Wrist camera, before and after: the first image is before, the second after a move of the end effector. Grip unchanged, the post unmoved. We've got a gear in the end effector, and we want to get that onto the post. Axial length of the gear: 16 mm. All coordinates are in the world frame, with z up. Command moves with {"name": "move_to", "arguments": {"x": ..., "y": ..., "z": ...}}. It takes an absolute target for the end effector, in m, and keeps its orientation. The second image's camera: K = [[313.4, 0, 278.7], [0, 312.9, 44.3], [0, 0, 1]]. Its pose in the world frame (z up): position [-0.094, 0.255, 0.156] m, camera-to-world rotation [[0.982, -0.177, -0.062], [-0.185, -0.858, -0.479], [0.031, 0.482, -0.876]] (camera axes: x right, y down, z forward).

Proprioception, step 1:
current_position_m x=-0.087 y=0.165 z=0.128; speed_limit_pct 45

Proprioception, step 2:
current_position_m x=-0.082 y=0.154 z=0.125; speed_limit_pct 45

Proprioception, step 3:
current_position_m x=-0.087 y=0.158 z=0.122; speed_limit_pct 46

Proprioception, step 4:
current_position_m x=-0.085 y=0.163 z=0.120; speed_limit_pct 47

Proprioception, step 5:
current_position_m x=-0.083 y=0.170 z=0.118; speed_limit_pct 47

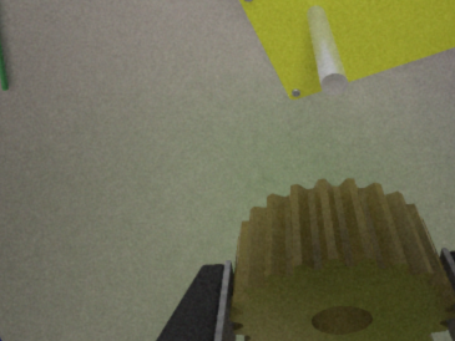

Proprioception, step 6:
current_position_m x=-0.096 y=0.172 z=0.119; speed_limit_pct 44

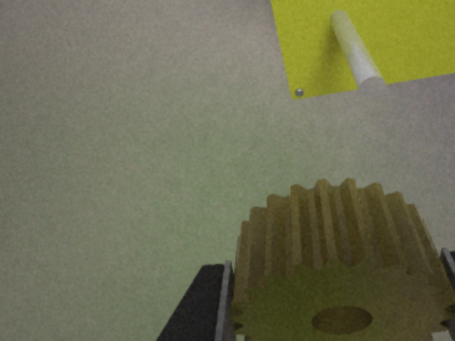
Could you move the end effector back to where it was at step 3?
{"name": "move_to", "arguments": {"x": -0.087, "y": 0.158, "z": 0.122}}
